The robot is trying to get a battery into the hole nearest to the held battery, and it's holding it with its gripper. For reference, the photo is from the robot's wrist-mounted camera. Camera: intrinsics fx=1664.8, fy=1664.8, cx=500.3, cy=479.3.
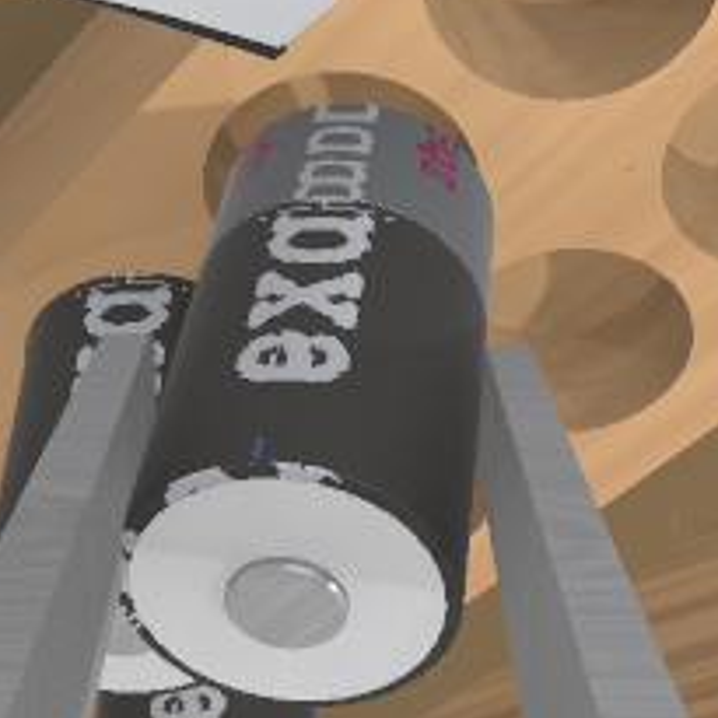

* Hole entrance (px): (342, 189)
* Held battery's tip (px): (360, 220)
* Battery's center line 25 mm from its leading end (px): (328, 384)
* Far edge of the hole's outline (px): (342, 294)
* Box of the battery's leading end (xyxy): [225, 101, 494, 328]
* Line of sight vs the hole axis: 37°
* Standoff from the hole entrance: 3 mm
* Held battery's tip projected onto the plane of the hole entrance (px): (360, 200)
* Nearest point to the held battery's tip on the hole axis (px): (342, 210)
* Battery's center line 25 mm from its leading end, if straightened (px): (360, 403)
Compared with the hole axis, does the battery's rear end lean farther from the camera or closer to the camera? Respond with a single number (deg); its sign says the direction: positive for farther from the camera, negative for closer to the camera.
-5
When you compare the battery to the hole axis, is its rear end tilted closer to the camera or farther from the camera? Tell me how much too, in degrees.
5° closer
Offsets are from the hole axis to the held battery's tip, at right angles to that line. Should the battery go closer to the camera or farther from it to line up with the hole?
Closer
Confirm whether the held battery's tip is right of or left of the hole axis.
Right
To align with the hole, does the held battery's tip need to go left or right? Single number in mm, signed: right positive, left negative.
-2
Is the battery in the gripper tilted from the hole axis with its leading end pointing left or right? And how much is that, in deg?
6° right
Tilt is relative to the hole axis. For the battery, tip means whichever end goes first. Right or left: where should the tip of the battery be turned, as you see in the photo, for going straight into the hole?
left
